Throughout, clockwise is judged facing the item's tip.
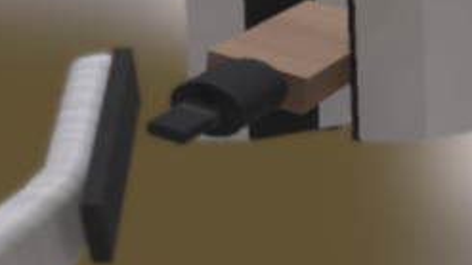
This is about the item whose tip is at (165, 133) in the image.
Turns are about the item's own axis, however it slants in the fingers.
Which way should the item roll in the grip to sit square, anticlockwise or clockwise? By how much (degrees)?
Anticlockwise, 17.0°

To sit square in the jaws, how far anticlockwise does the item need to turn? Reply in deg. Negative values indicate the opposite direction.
17.0
